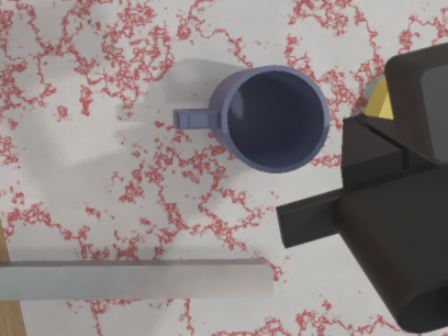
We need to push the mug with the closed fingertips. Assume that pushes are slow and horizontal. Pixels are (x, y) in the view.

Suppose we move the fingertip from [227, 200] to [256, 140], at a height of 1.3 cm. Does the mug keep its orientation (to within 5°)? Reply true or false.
false
